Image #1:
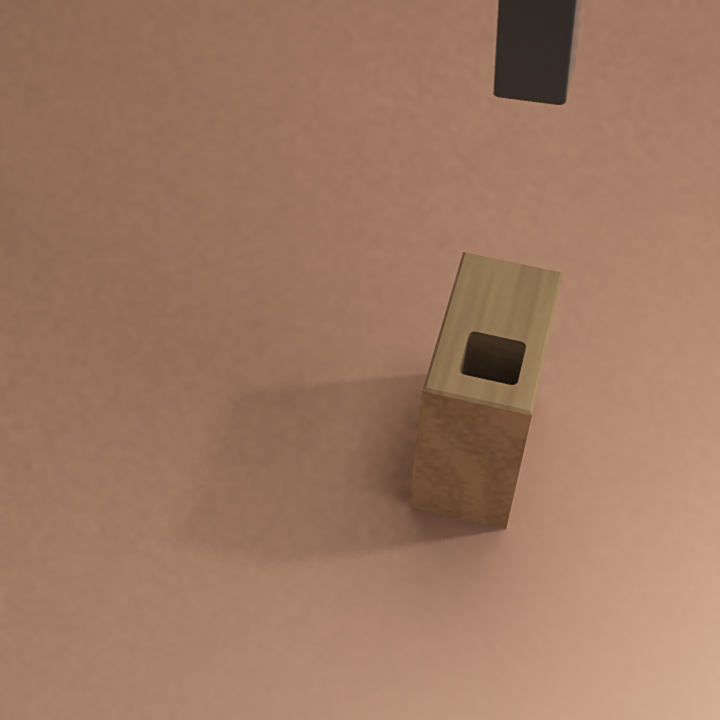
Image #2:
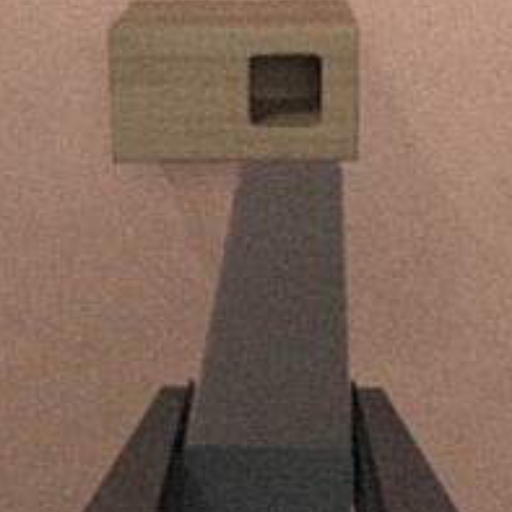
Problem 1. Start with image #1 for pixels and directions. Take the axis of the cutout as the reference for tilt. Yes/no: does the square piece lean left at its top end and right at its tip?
yes
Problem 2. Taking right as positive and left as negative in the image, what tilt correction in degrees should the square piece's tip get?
-4°
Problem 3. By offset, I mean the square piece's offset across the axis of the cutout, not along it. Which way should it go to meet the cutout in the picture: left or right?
Right
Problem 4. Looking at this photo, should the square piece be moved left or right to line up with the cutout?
It should be moved right.
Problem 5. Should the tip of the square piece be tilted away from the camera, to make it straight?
Yes
